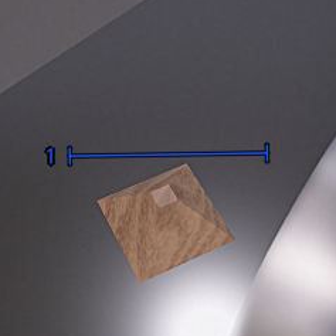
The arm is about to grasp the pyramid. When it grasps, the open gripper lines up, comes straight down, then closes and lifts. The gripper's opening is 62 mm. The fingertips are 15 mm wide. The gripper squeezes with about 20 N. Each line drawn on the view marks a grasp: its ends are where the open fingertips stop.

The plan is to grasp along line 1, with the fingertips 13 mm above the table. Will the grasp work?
No.
